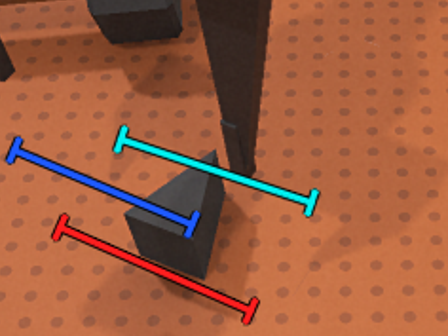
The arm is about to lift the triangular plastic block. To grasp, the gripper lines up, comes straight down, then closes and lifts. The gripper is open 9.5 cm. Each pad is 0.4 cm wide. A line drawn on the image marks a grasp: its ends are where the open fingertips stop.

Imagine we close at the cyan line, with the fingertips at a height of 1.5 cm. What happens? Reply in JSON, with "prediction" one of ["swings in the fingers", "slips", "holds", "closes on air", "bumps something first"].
{"prediction": "holds"}
